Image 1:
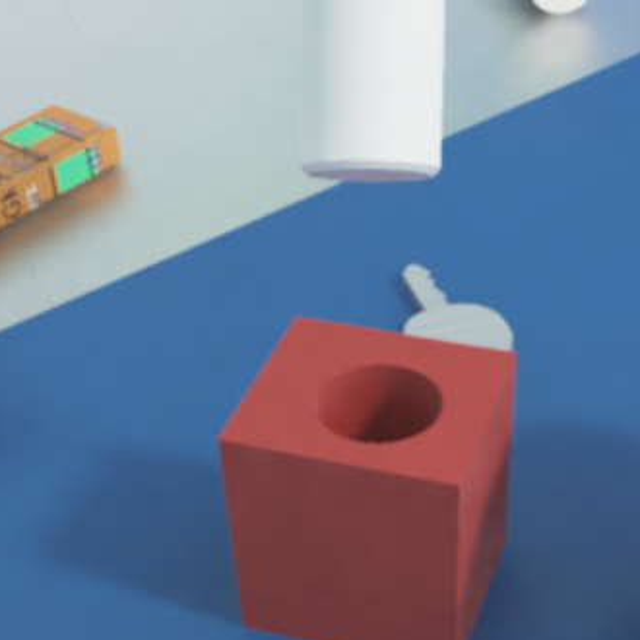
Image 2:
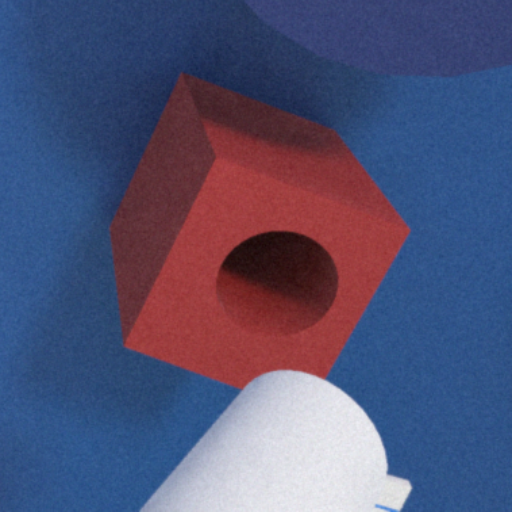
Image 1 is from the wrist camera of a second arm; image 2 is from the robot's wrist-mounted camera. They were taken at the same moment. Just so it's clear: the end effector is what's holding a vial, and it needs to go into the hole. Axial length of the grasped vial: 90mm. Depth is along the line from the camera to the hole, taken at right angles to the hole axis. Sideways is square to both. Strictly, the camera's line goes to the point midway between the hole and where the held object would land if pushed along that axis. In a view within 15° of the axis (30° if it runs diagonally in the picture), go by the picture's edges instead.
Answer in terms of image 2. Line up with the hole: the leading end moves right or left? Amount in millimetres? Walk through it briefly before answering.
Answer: Leading end at [309, 440], hole at [276, 284]
Gap along the axis ≈ 36.8 mm
Pushed straight in, it lands at [251, 285]
Its miss has a component of 23.9 px left
Scale that way ≈ 6.03 px/mm
Offset = 23.9 / 6.03 = 4.0 mm
Answer: Right, 4.0 mm
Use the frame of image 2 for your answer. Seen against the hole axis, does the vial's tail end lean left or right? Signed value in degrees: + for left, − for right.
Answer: 29
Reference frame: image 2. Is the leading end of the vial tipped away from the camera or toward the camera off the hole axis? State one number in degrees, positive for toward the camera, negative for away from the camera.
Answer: -19
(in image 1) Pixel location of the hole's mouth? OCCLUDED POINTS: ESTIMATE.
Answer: [379, 402]
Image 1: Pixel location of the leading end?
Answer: [369, 175]
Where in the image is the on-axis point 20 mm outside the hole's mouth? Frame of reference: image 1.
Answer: [375, 294]
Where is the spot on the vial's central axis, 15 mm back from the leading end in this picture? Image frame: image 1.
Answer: [371, 63]
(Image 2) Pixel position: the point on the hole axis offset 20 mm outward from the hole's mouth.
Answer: [308, 358]
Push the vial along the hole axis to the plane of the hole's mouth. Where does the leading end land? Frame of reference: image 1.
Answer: [376, 386]
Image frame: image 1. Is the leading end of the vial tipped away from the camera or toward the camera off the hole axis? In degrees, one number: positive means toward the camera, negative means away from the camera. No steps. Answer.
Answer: 34
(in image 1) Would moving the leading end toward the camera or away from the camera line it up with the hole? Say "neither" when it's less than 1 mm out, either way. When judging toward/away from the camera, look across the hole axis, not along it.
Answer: Toward
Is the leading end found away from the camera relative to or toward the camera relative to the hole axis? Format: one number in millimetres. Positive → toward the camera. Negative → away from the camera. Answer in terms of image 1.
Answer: -4.2
